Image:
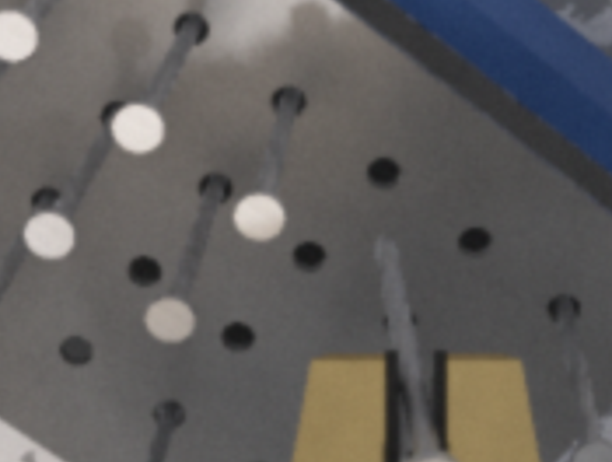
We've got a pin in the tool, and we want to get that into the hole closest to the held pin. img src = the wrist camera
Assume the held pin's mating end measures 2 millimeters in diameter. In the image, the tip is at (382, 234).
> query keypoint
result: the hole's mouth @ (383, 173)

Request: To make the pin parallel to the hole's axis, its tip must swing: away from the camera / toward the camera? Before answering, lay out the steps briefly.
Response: If it were straight, the pin would be seen about 28° from end-on
It's seen about 25° from end-on
Its rear end leans 28 - 25 = 3° toward the camera, so its tip points away from the camera
So: toward

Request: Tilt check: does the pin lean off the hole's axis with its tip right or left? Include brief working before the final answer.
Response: Tip at (382, 234)
30 mm back along its center line: (415, 399)
If it were straight, that would be at (372, 423)
The difference has a component of 41.7 px right
At about 13.1 px/mm, that's 41.7 / 13.1 = 3.2 mm
Its rear end leans asin(3.2 / 30) = 6° that way, so its tip points left
So: left

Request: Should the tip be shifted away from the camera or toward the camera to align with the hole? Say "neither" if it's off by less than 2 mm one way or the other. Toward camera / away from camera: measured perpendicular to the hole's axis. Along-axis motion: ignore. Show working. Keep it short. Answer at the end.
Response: Tip at (382, 234), hole at (383, 173)
Gap along the axis ≈ 16.2 mm
Pushed straight in, it lands at (386, 164)
Its miss has a component of 9.3 px toward the camera
Scale that way ≈ 8.2 px/mm
Offset = 9.3 / 8.2 = 1.1 mm
So: neither

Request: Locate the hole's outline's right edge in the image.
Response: (401, 174)

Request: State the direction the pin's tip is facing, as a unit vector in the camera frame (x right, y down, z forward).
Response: [-0.11, -0.20, 0.97]

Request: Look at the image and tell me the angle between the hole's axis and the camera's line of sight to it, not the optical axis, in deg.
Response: 25°

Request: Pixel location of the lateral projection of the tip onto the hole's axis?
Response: (379, 244)

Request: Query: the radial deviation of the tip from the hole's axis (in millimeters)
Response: 1.2 mm
